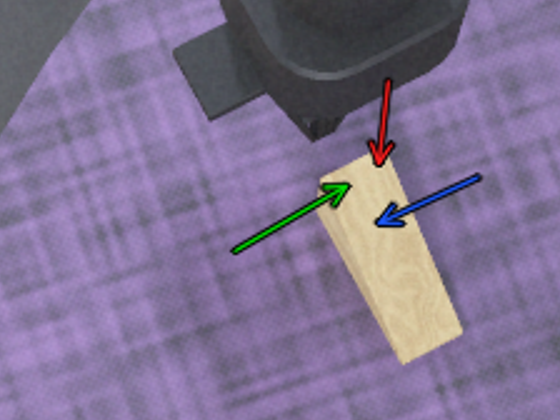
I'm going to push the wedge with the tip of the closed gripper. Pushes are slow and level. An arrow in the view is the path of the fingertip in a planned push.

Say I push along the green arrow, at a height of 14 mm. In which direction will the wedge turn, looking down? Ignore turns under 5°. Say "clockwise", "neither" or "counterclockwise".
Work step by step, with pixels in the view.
The push goes from (234, 251) to (346, 186).
In the view, it goes mostly right.
The center of mass is at (379, 239).
The push's line passes above the center of mass.
Pushing right, above the center of mass, turns it clockwise.
Answer: clockwise
